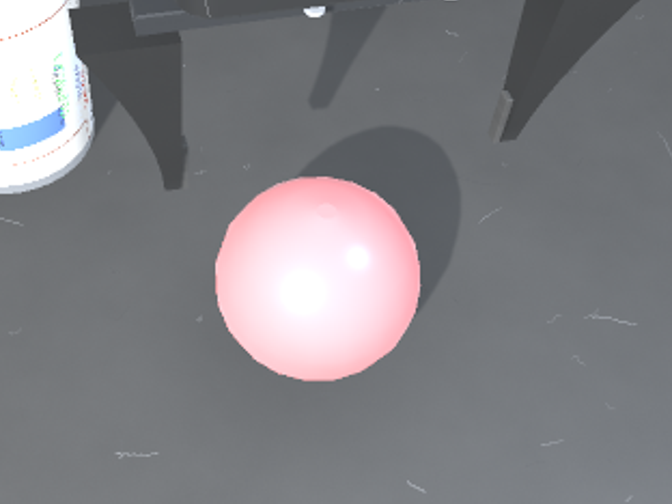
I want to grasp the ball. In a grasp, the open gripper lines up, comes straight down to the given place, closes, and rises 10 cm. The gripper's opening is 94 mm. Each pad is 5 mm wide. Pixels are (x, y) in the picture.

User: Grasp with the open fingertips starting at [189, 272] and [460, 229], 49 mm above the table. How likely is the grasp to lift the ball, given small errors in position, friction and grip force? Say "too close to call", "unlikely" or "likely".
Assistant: too close to call
